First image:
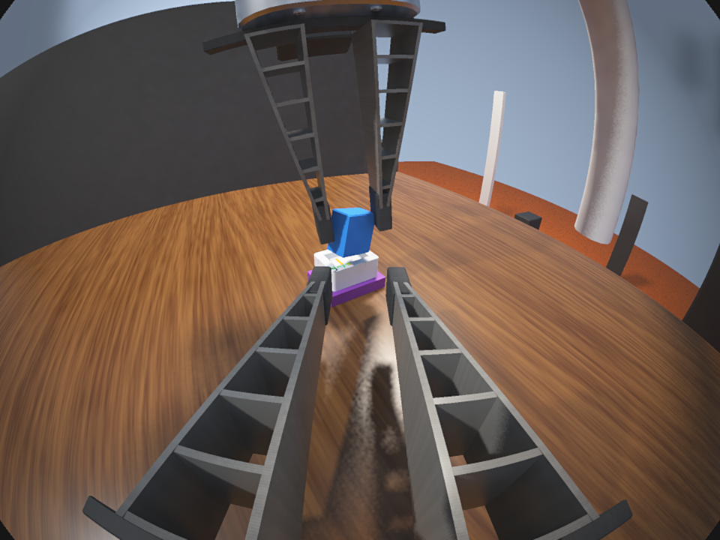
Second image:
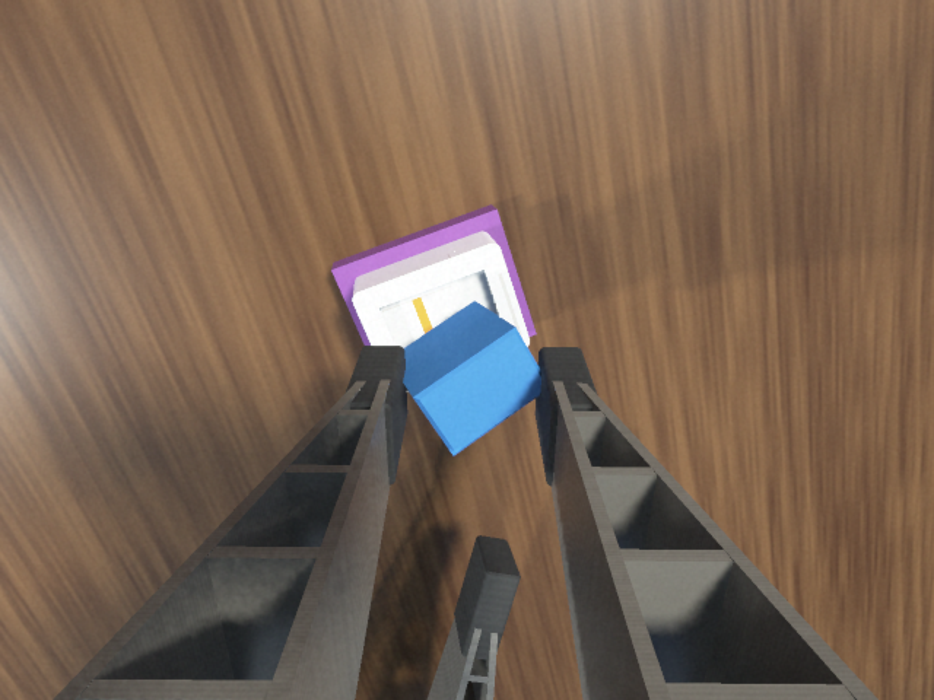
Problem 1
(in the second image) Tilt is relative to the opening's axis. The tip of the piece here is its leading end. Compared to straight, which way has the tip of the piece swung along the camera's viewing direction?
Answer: Away from the camera
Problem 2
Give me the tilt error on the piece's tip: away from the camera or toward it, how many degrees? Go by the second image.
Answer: Away from the camera, 2°
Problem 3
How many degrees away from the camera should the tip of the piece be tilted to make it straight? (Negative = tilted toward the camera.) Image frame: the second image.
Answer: -2°
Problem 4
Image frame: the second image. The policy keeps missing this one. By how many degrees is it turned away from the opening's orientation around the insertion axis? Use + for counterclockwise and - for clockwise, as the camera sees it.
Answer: 11°
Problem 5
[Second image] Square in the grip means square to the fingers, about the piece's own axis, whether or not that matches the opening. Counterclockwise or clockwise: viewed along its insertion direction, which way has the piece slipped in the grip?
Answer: It has slipped counterclockwise in the grip.
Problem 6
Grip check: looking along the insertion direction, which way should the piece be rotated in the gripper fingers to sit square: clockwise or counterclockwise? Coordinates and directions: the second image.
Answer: Clockwise
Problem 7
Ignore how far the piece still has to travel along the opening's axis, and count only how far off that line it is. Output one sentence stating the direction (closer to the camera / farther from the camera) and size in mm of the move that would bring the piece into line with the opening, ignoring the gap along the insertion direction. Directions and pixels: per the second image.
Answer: Move it 6 mm closer to the camera.
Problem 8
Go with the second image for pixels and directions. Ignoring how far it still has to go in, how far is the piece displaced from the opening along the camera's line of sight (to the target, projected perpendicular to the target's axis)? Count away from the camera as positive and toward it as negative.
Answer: +6 mm
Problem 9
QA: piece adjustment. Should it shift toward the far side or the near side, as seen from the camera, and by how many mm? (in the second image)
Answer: Near side, 6 mm
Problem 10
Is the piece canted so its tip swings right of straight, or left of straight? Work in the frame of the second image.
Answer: Left
